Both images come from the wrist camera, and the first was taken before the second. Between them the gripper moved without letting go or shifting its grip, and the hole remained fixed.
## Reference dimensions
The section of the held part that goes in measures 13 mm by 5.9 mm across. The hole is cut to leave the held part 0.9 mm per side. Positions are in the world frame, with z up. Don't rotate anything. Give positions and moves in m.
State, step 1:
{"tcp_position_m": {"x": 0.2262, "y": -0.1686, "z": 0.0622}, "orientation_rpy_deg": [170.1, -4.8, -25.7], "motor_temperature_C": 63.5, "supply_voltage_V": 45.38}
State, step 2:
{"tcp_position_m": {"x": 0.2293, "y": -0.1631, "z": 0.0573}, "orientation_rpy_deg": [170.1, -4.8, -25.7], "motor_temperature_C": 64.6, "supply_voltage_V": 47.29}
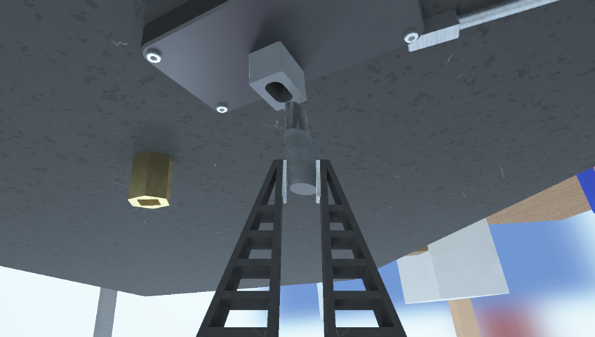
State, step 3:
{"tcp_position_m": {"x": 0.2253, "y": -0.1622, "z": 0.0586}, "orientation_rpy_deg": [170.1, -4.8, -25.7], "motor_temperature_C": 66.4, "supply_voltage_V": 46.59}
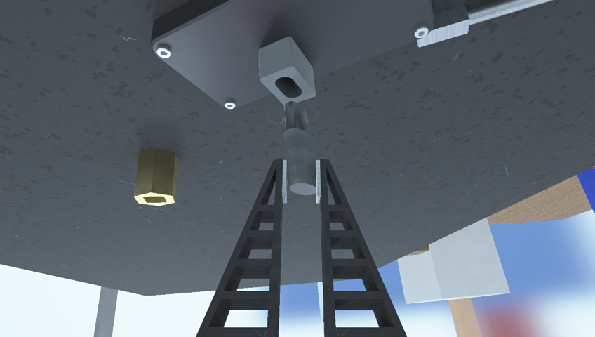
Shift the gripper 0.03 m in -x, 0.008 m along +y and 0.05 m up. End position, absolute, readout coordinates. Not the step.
{"x": 0.1953, "y": -0.1542, "z": 0.1086}
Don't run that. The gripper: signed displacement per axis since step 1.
{"x": -0.0009, "y": 0.0064, "z": -0.0036}
